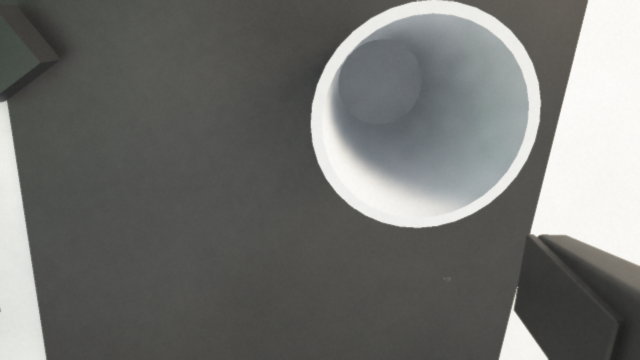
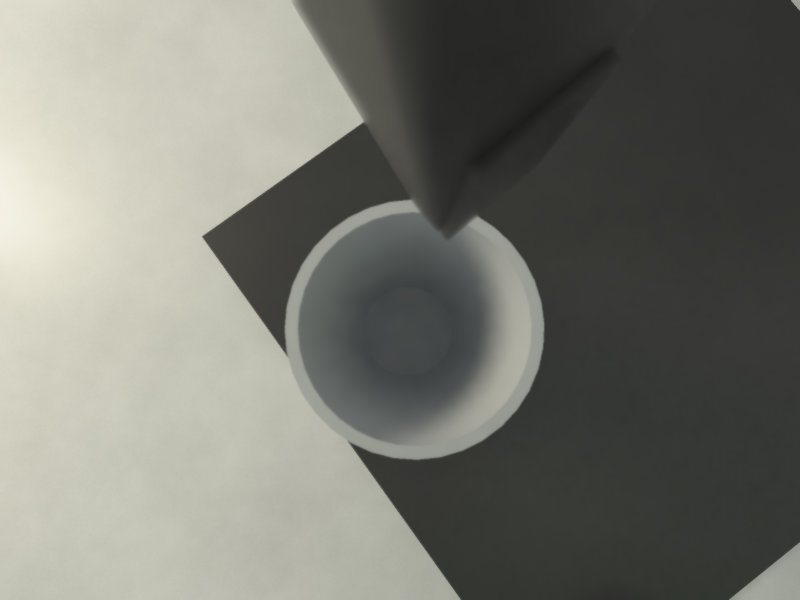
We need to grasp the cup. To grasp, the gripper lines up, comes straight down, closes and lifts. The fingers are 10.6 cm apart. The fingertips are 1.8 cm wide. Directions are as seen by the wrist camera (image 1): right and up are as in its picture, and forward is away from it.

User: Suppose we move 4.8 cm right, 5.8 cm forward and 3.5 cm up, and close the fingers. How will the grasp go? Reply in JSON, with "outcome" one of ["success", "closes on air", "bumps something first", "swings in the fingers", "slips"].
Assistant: {"outcome": "success"}

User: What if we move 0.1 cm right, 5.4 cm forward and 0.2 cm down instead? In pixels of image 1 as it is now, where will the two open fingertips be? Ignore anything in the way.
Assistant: (118, 243) and (448, 244)

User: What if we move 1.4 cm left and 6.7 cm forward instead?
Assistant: (92, 232) and (396, 232)
